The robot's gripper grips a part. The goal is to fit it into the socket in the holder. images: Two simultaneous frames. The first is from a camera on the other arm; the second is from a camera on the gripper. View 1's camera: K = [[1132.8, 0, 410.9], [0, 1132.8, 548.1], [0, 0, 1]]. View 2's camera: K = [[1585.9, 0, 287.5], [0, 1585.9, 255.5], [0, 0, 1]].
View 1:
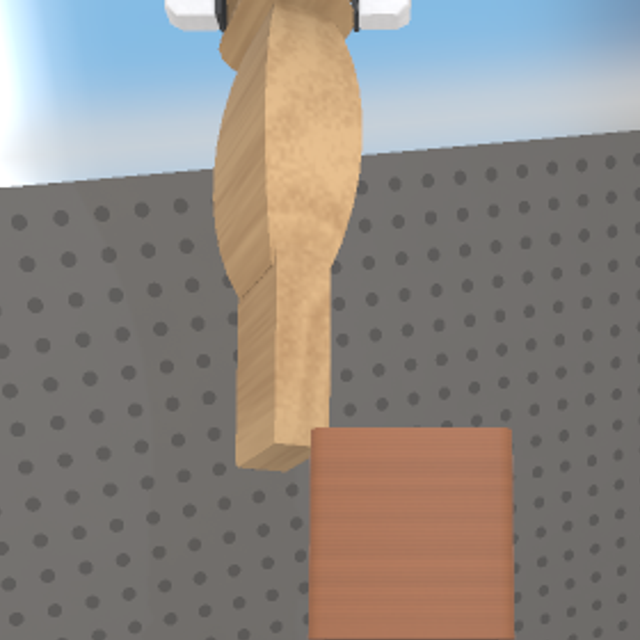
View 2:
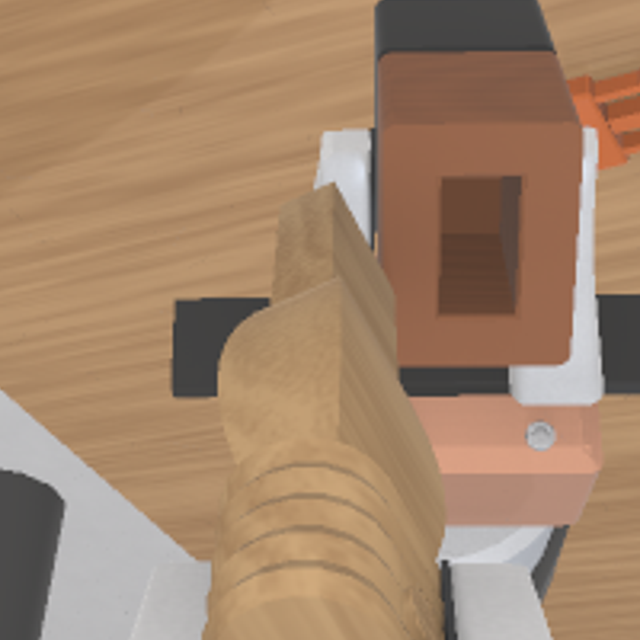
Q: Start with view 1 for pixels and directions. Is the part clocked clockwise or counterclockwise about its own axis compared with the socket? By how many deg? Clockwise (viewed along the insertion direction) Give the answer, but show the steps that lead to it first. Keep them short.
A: Across its tip, its midline runs from (255, 455) to (305, 460)
Matched to the socket, that would run from (254, 458) to (306, 458)
So it's rolled about 25° counterclockwise
Final answer: 25° counterclockwise

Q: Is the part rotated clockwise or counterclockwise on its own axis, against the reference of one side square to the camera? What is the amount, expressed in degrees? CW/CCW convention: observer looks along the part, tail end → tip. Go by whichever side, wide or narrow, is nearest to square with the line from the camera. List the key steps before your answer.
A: Across its tip, its midline runs from (255, 455) to (305, 460)
Square to the camera, that would run from (254, 457) to (306, 458)
So it's rolled about 19° counterclockwise
Final answer: 19° counterclockwise

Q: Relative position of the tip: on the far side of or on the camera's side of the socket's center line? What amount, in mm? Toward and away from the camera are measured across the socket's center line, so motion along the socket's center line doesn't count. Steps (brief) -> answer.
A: View 1: tip at (280, 458), socket at (411, 458)
View 2: tip at (337, 245), socket at (479, 249)
Let g be the gap along the axis, d the offset away from view 1's camera, and s the offset to the right in view 1
s ≈ -15.9 mm
In view 1 it looks 0.0 mm out along the axis: 0.98 g - 0.22 d - 0.01 s = 0.0
In view 2 it looks -3.0 mm out along the axis: 0.46 g - 0.88 d + 0.1 s = -3.0
Solving: g = 0.2 mm, d = 1.7 mm
Final answer: 1.7 mm to the far side
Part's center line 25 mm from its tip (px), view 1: (282, 262)
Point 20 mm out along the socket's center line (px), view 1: (411, 299)
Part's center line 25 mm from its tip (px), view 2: (335, 359)
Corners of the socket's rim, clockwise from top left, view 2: (441, 179), (522, 178), (515, 317), (438, 317)
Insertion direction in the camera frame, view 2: [0.03, -0.46, 0.89]
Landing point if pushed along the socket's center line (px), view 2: (337, 245)
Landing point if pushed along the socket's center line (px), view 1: (280, 459)

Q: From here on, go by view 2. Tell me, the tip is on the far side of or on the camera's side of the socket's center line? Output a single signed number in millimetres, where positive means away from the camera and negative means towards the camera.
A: -2.0

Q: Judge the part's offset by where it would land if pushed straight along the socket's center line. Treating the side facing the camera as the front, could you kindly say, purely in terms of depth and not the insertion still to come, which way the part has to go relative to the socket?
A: Toward the back
